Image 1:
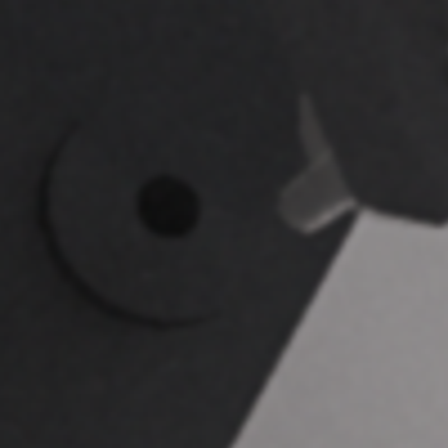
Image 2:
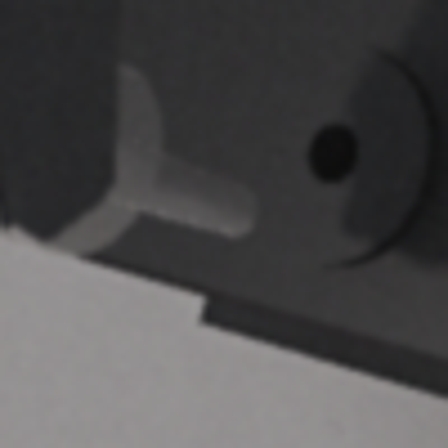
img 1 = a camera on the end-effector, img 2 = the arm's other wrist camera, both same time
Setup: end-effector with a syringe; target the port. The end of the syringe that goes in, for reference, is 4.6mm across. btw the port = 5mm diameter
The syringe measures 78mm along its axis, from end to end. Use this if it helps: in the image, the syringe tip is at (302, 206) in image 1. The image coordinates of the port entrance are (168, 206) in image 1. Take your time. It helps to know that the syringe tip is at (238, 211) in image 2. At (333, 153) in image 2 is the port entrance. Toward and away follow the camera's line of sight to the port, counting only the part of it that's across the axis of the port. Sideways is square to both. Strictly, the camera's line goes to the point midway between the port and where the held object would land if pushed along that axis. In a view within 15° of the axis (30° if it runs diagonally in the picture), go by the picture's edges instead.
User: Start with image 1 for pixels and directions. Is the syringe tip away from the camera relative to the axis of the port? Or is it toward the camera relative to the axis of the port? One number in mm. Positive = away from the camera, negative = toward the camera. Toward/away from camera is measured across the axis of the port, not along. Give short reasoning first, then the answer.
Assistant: Image 1: tip at (302, 206), port at (168, 206)
Image 2: tip at (238, 211), port at (333, 153)
Let g be the gap along the axis, d the offset away from image 1's camera, and s the offset downward in image 1
s ≈ 5.6 mm
In image 1 it looks 7.4 mm out along the axis: 0.5 g + 0.87 d - 0.03 s = 7.4
In image 2 it looks 5.7 mm out along the axis: 0.58 g - 0.76 d + 0.3 s = 5.7
Solving: g = 10.5 mm, d = 2.7 mm
Final answer: 2.7
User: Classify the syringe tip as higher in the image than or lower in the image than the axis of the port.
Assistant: Lower
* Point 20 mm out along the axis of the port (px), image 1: (292, 120)
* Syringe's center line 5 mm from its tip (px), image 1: (329, 186)
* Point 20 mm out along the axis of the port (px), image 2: (180, 111)
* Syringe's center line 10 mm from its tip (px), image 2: (154, 182)
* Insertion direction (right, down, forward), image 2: [0.49, 0.19, 0.85]
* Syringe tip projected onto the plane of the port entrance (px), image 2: (316, 228)
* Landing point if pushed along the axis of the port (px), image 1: (238, 248)
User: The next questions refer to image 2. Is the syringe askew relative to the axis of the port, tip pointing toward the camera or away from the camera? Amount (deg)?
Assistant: 3 deg toward
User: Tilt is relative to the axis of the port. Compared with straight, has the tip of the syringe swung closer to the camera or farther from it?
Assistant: closer
